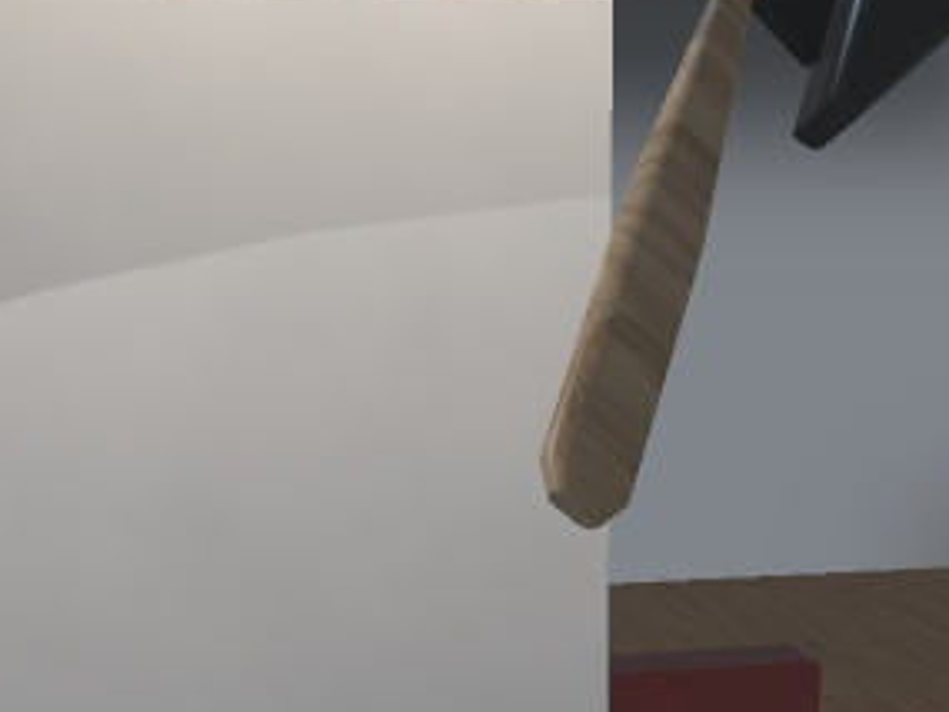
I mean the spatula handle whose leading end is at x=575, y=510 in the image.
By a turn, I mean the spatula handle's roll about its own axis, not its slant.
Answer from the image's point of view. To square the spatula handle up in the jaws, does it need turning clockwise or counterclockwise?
counterclockwise
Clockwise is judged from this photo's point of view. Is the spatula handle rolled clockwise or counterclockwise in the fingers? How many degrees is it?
clockwise, 13°
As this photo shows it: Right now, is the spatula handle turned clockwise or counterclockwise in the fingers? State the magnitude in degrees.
clockwise, 13°
